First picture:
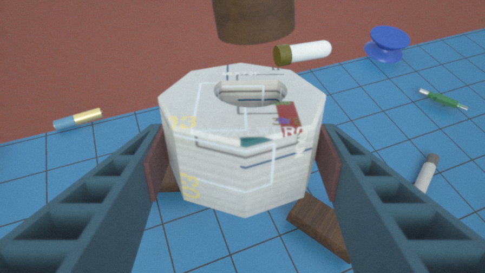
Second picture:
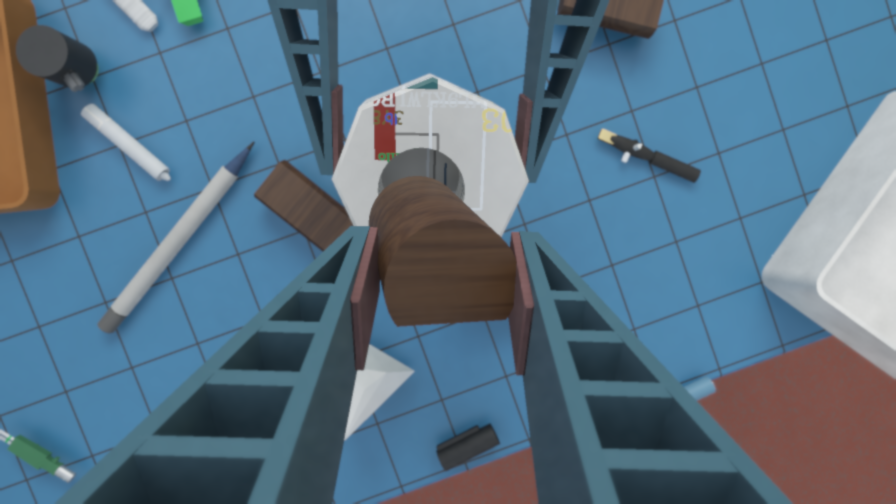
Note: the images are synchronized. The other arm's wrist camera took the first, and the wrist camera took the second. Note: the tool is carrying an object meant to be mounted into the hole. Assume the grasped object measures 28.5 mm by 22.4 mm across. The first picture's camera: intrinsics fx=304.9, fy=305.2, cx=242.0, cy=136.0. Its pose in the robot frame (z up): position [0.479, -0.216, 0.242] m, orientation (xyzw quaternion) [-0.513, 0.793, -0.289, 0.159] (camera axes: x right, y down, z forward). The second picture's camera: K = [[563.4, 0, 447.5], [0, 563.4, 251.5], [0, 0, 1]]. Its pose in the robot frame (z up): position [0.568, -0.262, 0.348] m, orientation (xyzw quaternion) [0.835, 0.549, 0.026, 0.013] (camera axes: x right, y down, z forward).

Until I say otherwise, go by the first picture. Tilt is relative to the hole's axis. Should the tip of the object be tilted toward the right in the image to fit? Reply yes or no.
no
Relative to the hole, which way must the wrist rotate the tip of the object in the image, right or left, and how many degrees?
Left, 7 degrees
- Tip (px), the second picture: [416, 223]
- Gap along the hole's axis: 21.8 mm
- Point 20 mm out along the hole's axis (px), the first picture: [251, 38]
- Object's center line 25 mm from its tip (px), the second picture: [429, 246]
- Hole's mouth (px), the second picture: [421, 191]
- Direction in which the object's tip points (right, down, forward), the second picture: [-0.19, -0.28, 0.94]
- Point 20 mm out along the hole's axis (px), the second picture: [422, 206]
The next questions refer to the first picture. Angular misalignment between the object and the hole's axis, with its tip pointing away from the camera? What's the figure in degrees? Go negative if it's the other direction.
3
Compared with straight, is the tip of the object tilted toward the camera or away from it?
The tip is tilted 3° away from the camera.
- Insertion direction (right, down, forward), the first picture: [0.00, 0.82, 0.58]
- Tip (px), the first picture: [255, 29]
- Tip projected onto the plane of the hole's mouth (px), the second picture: [416, 205]
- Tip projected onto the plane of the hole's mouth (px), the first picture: [254, 84]
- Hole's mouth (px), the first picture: [250, 89]
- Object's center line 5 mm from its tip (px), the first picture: [254, 15]
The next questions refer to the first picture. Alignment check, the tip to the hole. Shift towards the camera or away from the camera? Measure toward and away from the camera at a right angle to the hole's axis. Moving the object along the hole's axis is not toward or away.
Towards
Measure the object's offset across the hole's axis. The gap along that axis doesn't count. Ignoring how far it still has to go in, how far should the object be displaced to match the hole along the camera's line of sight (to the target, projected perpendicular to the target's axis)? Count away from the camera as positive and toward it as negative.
-4.7 mm
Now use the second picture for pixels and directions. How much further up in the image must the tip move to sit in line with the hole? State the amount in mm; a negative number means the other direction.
4.6
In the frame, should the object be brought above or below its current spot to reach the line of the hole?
Above
